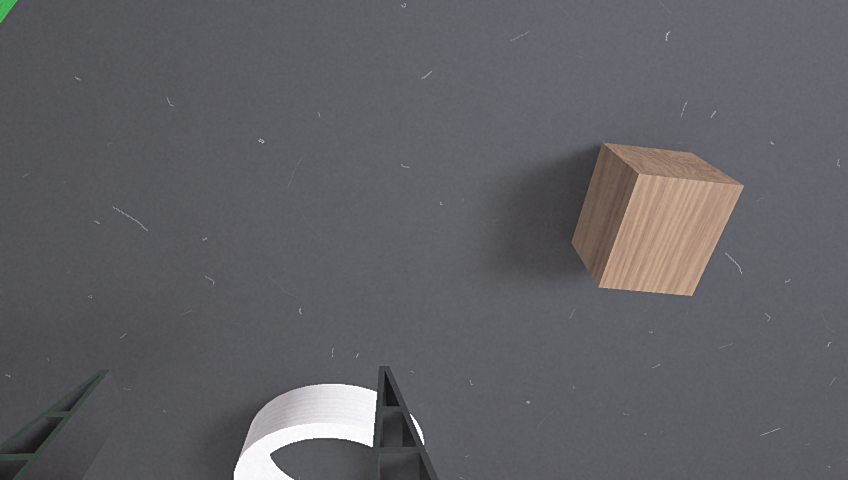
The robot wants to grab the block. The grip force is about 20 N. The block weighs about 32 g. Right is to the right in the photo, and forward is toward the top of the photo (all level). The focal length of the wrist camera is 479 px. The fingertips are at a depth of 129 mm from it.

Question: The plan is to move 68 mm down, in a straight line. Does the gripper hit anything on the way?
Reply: No

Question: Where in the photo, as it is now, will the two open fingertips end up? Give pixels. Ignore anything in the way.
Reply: [210, 258] and [389, 257]

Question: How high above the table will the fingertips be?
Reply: 13 mm
